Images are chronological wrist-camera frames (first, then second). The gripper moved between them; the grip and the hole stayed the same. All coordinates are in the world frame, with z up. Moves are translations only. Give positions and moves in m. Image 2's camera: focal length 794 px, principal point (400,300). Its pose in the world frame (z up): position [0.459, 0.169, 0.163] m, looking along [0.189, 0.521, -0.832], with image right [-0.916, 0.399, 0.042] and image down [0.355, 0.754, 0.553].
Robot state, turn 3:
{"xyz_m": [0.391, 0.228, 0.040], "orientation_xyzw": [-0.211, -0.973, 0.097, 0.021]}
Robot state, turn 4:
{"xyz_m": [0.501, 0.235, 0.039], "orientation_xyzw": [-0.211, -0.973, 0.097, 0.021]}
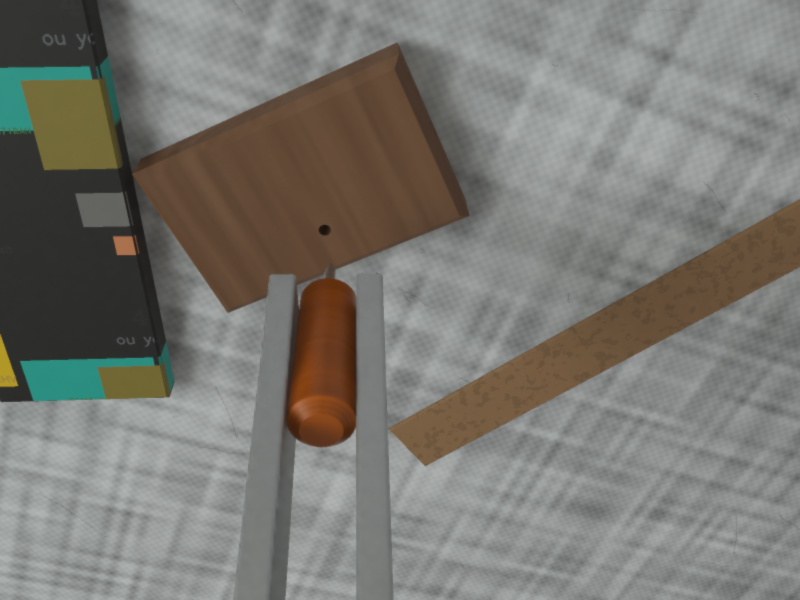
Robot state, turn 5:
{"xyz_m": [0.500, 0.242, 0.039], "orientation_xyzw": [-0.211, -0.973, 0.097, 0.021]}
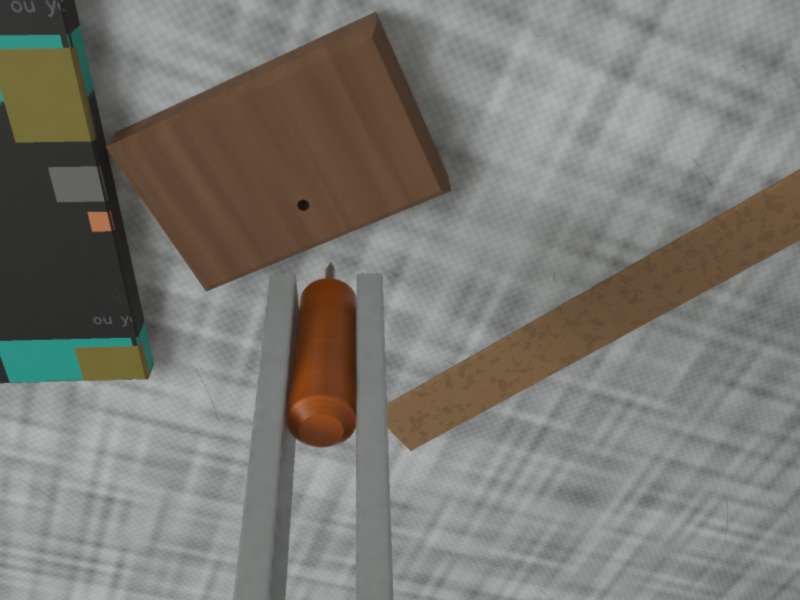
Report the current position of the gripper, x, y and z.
[0.500, 0.242, 0.039]

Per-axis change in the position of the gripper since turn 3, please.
[0.109, 0.014, -0.001]
